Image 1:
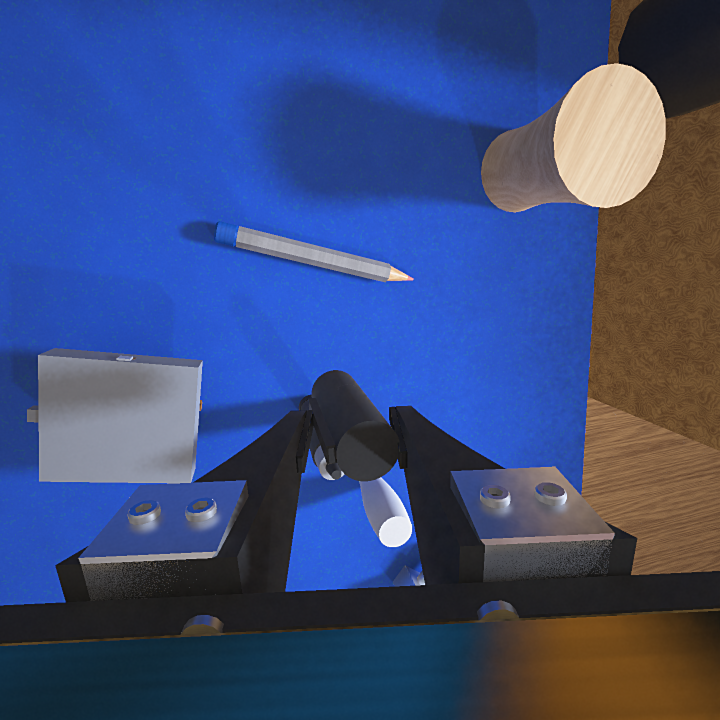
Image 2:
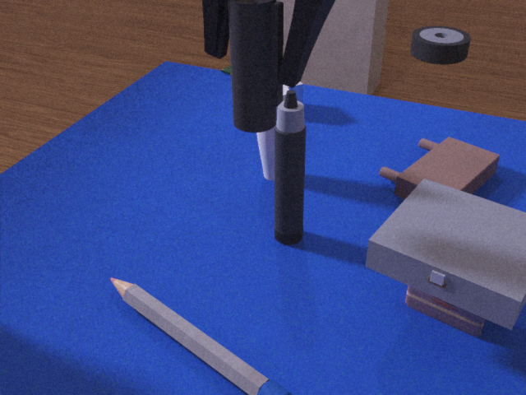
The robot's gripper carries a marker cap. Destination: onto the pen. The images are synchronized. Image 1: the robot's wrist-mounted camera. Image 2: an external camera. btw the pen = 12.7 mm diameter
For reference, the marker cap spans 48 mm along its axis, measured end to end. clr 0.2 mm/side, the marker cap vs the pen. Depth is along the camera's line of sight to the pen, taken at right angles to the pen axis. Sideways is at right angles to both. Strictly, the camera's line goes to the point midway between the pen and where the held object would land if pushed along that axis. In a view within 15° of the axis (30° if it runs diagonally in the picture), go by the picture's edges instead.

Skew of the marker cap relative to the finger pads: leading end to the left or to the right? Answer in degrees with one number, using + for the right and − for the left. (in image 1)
-12
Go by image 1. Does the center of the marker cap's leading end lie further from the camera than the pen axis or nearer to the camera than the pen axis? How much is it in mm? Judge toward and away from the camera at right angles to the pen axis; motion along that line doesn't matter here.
31 mm nearer
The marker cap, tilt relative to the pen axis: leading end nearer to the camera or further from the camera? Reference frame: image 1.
Nearer
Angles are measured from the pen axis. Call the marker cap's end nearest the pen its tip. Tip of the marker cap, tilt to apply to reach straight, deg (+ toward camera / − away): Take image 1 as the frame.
-2°
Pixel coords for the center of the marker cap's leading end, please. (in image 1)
[334, 392]
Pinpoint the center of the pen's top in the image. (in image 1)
[336, 475]
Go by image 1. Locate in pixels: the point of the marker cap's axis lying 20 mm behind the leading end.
[346, 412]
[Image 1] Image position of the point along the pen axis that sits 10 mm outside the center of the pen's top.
[341, 488]
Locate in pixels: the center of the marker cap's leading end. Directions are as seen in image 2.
[255, 123]
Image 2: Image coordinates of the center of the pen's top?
[291, 91]
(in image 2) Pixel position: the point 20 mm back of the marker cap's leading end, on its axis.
[253, 74]
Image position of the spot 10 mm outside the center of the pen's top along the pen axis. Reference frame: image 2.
[291, 69]
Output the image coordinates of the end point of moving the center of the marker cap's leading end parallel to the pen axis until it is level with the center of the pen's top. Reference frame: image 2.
[255, 124]
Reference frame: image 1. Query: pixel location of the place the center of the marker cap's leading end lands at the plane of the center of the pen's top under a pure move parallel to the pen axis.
[334, 391]
